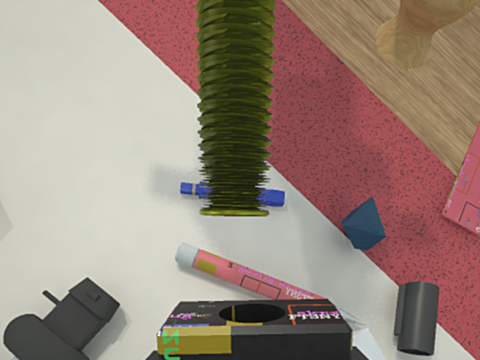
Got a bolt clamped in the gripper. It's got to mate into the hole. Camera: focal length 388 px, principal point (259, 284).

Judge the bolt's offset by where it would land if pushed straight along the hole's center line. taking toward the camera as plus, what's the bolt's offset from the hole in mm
+8.2 mm
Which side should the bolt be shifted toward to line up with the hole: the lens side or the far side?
the far side
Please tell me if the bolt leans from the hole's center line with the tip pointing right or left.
Left
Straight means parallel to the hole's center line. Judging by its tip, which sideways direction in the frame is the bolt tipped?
Left
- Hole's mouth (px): (252, 312)
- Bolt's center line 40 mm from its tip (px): (235, 54)
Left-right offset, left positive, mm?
4.5 mm
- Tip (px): (234, 215)
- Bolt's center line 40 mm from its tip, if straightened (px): (229, 53)
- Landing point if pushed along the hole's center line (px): (237, 321)
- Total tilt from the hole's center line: 2°
